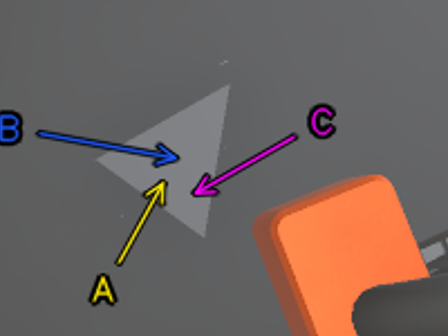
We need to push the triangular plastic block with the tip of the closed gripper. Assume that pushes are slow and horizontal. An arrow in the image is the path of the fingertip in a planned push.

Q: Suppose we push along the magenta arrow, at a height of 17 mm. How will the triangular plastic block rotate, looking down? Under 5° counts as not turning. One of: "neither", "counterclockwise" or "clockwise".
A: clockwise
